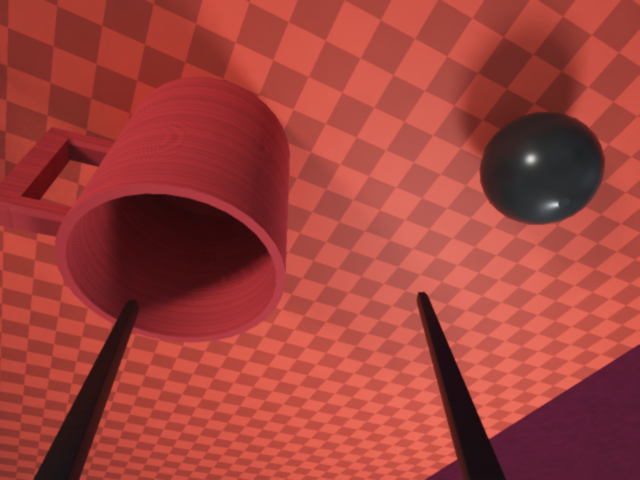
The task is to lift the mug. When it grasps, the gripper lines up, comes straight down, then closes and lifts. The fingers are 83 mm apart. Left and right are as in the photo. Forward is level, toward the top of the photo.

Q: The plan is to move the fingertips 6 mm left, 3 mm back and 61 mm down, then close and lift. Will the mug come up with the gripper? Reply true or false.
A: true

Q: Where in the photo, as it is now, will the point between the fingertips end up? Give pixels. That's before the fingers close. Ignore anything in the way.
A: (268, 190)

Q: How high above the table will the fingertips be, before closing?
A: 56 mm
